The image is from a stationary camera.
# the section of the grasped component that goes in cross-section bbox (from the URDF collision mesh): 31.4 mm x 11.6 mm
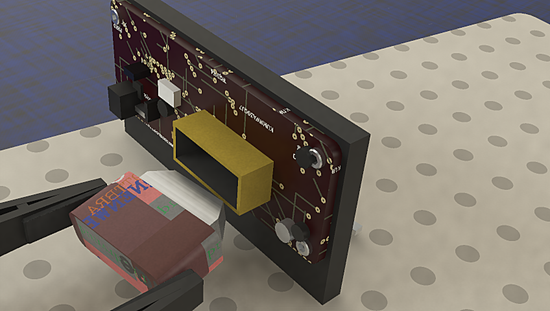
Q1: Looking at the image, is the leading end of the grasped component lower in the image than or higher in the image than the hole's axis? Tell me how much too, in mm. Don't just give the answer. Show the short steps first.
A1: Leading end at (200, 194), hole at (205, 167)
Gap along the axis ≈ 3.1 mm
Pushed straight in, it lands at (208, 190)
Its miss has a component of 22.5 px toward the bottom of the picture
Scale that way ≈ 3.18 px/mm
Offset = 22.5 / 3.18 = 7.1 mm
So: 7.1 mm lower
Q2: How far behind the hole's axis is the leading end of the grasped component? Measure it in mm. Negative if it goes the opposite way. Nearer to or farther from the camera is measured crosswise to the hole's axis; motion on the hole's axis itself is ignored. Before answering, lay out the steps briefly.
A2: Leading end at (200, 194), hole at (205, 167)
Gap along the axis ≈ 3.1 mm
Pushed straight in, it lands at (208, 190)
Its miss has a component of 7.0 px away from the viewer
Scale that way ≈ 1.51 px/mm
Offset = 7.0 / 1.51 = 4.6 mm
So: 4.6
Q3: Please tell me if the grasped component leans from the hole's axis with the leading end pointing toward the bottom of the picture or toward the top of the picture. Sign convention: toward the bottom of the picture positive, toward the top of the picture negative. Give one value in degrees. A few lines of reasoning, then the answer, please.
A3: Leading end at (200, 194)
30 mm back along its center line: (126, 252)
If it were straight, that would be at (115, 233)
The difference has a component of 22.5 px toward the bottom of the picture
At about 3.44 px/mm, that's 22.5 / 3.44 = 6.5 mm
Its rear end leans asin(6.5 / 30) = 13° that way, so its leading end points toward the top of the picture
So: -13
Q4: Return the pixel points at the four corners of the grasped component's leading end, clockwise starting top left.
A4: (174, 170), (223, 201), (225, 218), (178, 187)
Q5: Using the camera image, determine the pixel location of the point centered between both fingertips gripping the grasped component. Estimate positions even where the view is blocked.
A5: (148, 235)
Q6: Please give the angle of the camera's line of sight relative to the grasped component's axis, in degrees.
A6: 66
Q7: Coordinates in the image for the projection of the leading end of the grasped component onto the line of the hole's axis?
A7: (197, 170)
